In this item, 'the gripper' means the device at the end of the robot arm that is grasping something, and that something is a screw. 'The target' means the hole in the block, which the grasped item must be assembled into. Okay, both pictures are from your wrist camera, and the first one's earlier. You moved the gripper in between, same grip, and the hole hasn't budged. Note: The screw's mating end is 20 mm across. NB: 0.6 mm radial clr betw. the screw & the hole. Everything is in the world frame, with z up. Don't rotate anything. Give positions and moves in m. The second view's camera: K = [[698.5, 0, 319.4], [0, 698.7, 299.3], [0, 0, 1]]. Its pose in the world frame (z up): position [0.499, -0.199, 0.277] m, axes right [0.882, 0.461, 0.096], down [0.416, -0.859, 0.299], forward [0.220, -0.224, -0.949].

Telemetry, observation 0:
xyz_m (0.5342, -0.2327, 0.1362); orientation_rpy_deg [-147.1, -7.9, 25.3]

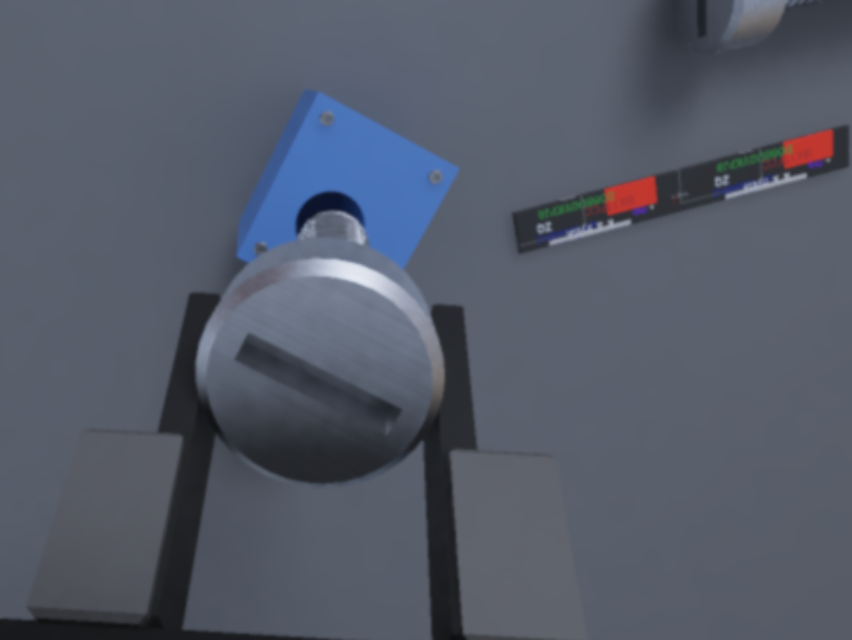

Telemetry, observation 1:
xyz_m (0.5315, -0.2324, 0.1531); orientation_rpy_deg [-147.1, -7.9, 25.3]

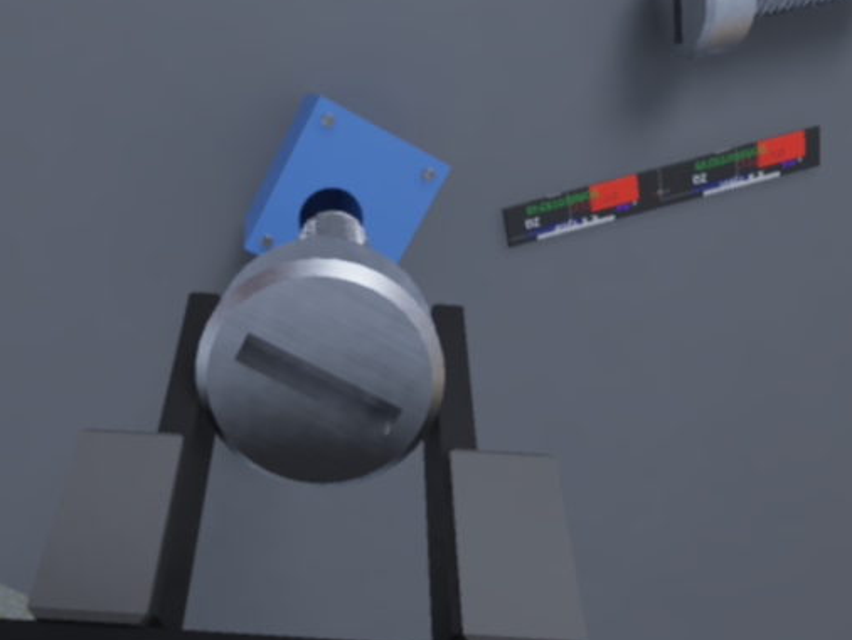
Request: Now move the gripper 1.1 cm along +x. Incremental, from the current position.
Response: (0.0110, 0.0000, 0.0000)

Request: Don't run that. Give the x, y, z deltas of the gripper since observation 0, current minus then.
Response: (-0.0027, 0.0003, 0.0169)

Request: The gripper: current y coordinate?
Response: -0.2324 m

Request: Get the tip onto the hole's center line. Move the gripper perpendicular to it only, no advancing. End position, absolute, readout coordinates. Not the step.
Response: (0.5346, -0.2308, 0.1531)
